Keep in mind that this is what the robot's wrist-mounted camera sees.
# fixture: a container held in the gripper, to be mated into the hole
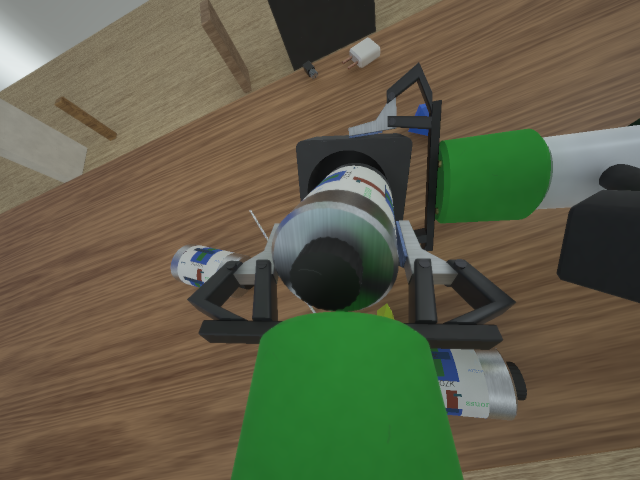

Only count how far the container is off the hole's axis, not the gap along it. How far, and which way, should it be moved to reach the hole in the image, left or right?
7.6 mm left
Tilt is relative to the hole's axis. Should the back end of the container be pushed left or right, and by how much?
Right, 3.1°
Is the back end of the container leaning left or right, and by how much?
Left, 3.1°
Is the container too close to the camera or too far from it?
Too far
